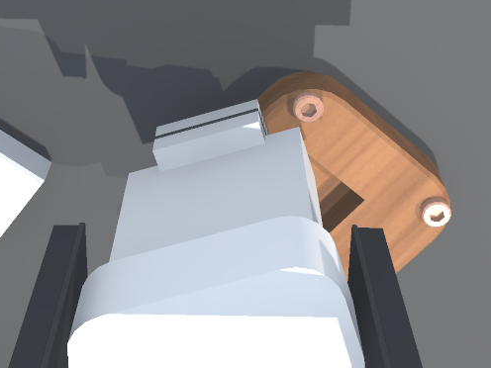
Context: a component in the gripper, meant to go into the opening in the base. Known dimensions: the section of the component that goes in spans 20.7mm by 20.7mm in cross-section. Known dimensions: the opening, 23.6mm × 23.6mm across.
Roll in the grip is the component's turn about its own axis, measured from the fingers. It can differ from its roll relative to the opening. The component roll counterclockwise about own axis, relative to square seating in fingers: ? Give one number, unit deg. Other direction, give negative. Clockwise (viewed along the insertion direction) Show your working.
Across its tip, its midline runs from (176, 167) to (269, 142)
Square in the fingers, that would run from (173, 154) to (271, 155)
So it's rolled about 18° counterclockwise
So: 18
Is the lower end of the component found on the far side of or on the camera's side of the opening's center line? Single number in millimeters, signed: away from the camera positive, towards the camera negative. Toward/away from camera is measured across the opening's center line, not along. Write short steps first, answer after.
Tip at (222, 155), opening at (284, 204)
Gap along the axis ≈ 0.6 mm
Pushed straight in, it lands at (222, 153)
Its miss has a component of 53.0 px towards the camera
Scale that way ≈ 4.28 px/mm
Offset = 53.0 / 4.28 = 12.4 mm
So: -12.4
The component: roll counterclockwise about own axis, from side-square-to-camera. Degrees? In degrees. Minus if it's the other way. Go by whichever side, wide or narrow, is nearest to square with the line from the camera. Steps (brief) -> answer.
Across its tip, its midline runs from (176, 167) to (269, 142)
Square to the camera, that would run from (173, 153) to (271, 156)
So it's rolled about 19° counterclockwise
So: 19
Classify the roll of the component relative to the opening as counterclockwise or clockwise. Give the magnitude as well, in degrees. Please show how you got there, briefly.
Across its tip, its midline runs from (176, 167) to (269, 142)
Matched to the opening, that would run from (190, 187) to (255, 122)
So it's rolled about 31° clockwise
So: clockwise, 31°
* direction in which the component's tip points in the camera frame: [-0.01, -0.34, 0.94]
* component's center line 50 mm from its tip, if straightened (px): (217, 318)
